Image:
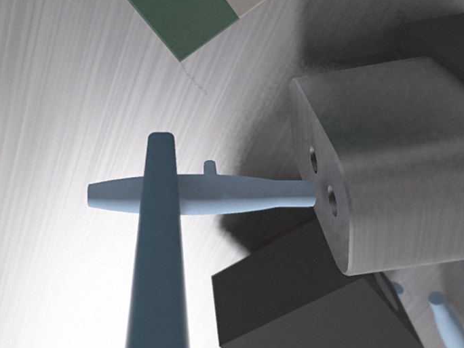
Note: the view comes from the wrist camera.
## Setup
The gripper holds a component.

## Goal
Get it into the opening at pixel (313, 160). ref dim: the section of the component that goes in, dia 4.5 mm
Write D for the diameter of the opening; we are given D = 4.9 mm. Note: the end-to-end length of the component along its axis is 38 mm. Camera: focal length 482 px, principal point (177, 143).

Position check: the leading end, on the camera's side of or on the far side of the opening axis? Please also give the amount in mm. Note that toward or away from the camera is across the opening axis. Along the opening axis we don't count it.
0.2 mm to the camera's side
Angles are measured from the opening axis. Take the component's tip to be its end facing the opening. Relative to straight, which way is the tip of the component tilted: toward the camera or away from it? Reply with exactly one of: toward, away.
away
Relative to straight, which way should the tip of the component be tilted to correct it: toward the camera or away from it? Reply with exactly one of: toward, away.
toward
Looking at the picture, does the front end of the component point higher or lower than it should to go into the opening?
lower
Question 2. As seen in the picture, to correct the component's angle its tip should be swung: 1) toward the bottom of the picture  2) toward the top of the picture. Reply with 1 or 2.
2
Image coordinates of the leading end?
(312, 193)
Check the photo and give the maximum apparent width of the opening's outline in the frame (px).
28
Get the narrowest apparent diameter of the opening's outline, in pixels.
6
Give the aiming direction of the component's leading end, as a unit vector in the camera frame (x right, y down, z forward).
[1.00, -0.01, 0.02]
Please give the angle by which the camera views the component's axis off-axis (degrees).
73
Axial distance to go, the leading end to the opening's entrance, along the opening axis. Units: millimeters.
1.3 mm
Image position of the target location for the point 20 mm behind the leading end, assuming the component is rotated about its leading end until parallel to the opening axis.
(198, 210)
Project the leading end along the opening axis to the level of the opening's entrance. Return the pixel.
(319, 192)
